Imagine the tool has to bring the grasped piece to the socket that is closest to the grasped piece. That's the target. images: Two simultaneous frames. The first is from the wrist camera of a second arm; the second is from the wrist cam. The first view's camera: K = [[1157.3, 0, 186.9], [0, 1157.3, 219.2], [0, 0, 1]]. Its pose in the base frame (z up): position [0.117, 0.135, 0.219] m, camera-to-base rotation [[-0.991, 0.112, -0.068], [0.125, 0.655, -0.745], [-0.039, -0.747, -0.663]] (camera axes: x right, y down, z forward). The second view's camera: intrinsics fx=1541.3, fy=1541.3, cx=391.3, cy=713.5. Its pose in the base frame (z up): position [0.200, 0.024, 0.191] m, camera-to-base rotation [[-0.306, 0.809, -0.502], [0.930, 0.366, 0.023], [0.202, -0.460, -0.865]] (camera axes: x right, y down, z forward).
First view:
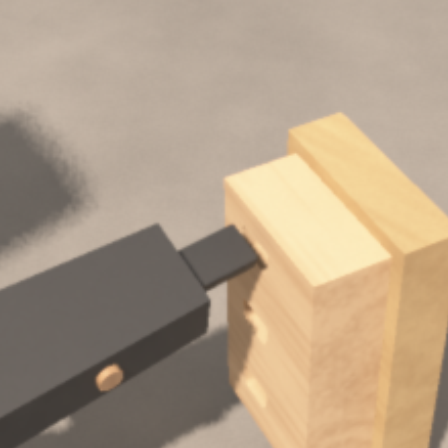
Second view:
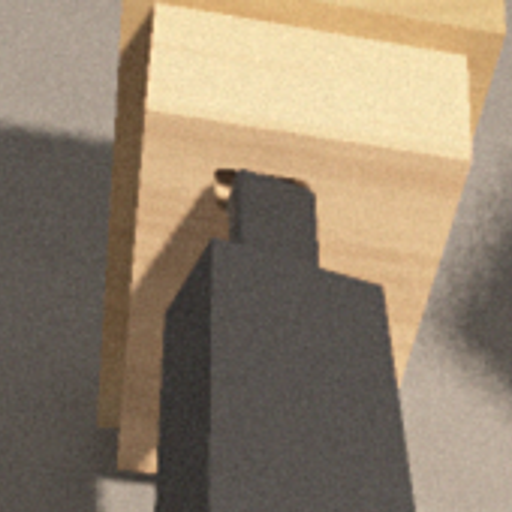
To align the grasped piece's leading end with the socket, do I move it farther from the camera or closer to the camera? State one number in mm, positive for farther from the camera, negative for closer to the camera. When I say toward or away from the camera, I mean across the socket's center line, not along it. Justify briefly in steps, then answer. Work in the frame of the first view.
The first view: leading end at (244, 246), socket at (255, 251)
The second view: leading end at (268, 193), socket at (259, 195)
Let g be the gap along the axis, d the offset away from the first view's camera, and s the offset downward in the first view
s ≈ -1.3 mm
In the first view it looks 1.3 mm out along the axis: 0.94 g + 0.35 d = 1.3
In the second view it looks 0.9 mm across the axis (right is positive): -0.75 d + 0.66 s = 0.9
Solving: g = 2.3 mm, d = -2.3 mm
Answer: +2.3

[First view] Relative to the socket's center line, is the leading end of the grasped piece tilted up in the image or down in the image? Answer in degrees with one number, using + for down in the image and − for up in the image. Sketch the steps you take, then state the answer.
Leading end at (244, 246)
30 mm back along its center line: (80, 330)
If it were straight, that would be at (72, 309)
The difference has a component of 22.1 px down in the image
At about 6.52 px/mm, that's 22.1 / 6.52 = 3.4 mm
Its tail end leans asin(3.4 / 30) = 7° that way, so its leading end points up in the image
Answer: -7

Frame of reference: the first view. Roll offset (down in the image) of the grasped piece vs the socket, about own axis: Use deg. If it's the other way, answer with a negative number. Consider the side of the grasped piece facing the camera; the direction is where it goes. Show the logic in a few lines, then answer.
Across its leading end, its midline runs from (232, 229) to (257, 264)
Matched to the socket, that would run from (232, 233) to (257, 260)
So it's rolled about 16° down in the image
Answer: +16
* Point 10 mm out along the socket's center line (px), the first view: (200, 271)
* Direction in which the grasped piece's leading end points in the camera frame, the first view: [0.86, -0.42, 0.30]
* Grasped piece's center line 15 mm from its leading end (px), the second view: (274, 332)
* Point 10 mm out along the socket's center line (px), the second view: (255, 277)
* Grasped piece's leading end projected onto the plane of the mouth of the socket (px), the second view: (269, 175)
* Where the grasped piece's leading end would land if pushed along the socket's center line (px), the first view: (257, 241)

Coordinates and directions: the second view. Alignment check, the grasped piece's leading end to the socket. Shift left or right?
Left
